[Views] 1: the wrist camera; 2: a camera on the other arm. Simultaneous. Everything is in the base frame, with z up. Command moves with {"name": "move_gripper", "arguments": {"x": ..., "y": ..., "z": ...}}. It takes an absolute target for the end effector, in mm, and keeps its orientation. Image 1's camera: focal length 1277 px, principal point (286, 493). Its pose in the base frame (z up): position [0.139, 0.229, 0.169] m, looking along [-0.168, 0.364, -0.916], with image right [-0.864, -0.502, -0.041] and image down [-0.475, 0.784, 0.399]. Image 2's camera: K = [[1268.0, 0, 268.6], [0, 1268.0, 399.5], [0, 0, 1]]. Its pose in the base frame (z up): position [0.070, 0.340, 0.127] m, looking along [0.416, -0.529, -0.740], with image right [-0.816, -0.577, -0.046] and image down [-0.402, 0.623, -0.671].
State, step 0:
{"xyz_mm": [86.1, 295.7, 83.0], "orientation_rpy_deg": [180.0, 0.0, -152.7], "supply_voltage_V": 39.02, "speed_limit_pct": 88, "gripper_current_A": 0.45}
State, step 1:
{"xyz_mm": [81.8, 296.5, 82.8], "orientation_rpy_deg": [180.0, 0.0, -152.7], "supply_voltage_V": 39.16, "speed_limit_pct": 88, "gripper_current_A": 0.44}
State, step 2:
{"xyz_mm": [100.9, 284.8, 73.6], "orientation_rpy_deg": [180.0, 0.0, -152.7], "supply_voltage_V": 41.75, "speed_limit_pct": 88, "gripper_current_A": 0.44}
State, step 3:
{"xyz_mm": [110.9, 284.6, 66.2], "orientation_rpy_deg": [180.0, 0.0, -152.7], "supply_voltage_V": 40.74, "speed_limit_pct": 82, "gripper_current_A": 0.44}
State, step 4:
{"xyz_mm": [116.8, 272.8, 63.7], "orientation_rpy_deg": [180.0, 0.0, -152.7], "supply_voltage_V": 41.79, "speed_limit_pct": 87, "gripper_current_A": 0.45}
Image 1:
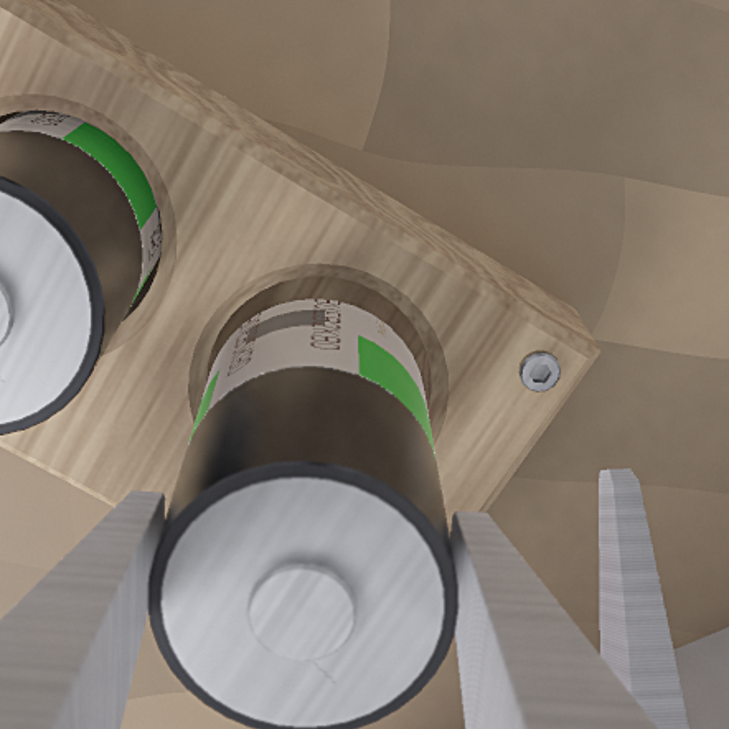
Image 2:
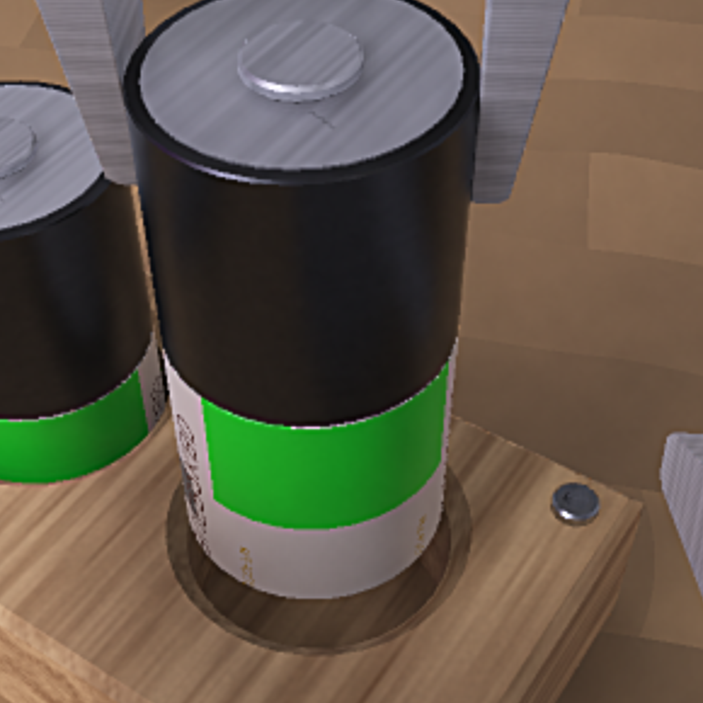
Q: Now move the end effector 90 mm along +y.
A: {"name": "move_gripper", "arguments": {"x": 116.8, "y": 362.8, "z": 63.7}}
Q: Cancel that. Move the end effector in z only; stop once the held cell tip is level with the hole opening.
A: {"name": "move_gripper", "arguments": {"x": 116.8, "y": 272.8, "z": 58.9}}
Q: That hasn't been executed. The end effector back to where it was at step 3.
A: {"name": "move_gripper", "arguments": {"x": 110.9, "y": 284.6, "z": 66.2}}
